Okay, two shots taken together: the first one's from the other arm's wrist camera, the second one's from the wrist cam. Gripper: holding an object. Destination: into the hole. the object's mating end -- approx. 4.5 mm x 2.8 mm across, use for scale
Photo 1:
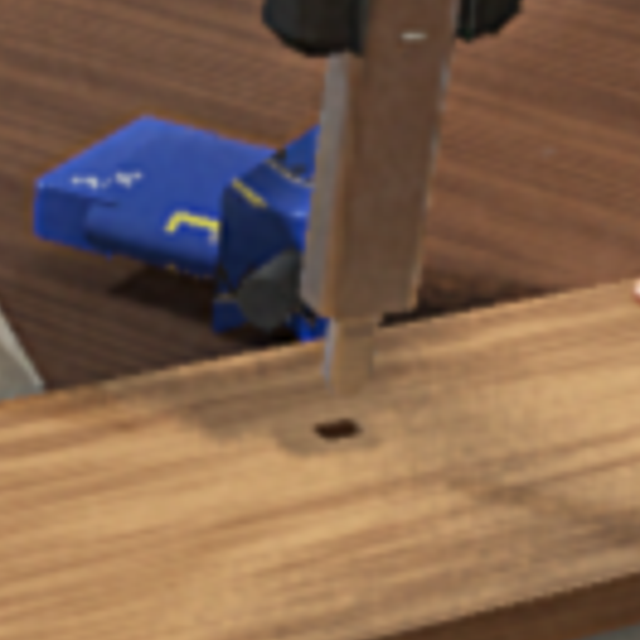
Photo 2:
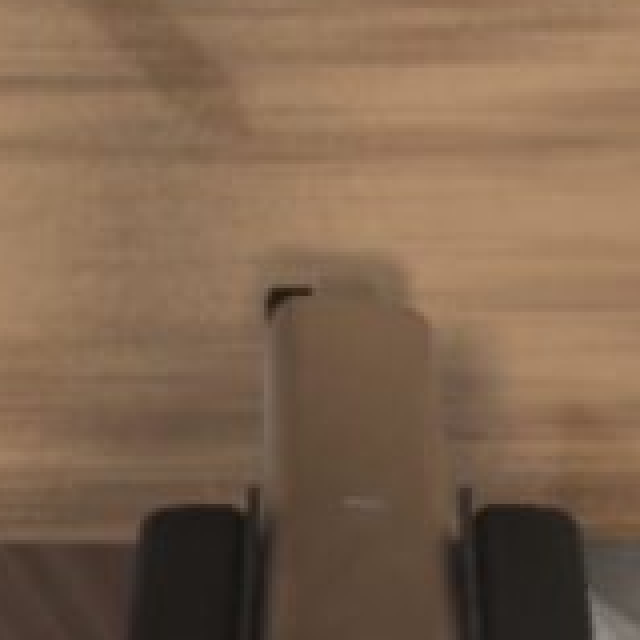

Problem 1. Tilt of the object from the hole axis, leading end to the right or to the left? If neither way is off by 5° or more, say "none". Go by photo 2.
none
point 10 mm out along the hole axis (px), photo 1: [348, 338]
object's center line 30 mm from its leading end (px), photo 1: [383, 104]
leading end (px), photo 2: [346, 288]
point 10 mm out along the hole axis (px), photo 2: [298, 377]
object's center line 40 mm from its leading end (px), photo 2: [356, 581]
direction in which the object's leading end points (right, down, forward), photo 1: [-0.06, 0.84, 0.54]
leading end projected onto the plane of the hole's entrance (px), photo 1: [338, 457]
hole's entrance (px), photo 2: [300, 307]
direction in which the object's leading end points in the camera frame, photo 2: [-0.02, -0.22, 0.98]
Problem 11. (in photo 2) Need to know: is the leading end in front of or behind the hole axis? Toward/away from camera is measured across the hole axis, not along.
in front
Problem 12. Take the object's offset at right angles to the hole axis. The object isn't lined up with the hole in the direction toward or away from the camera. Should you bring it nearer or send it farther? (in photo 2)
Farther
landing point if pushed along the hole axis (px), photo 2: [346, 242]
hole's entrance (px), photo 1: [339, 429]
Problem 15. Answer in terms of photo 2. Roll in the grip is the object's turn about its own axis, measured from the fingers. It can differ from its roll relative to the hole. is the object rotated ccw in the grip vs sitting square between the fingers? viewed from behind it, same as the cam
no
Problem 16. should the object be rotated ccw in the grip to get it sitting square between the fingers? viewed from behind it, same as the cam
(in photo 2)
yes
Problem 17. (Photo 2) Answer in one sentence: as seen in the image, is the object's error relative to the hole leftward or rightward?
Its error is rightward.
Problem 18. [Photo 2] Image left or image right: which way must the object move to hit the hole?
Image left
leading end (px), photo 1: [344, 392]
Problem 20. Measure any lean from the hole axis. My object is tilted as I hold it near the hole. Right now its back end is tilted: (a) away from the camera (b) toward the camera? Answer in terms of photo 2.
b
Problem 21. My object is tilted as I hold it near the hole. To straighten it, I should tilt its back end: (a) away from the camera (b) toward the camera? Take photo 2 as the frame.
a
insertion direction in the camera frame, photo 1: [-0.04, 0.88, 0.48]
